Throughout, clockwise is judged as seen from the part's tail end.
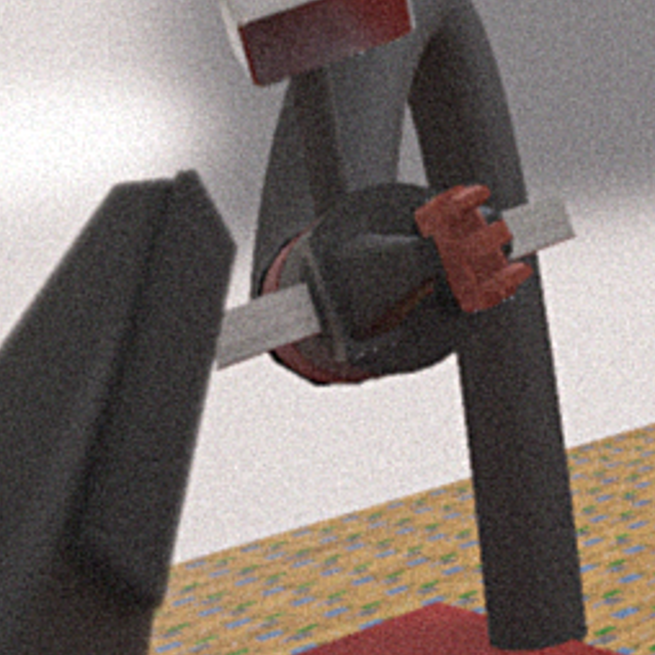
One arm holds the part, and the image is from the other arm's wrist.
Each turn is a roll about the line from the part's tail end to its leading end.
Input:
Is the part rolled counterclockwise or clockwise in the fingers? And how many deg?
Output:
Clockwise, 9°
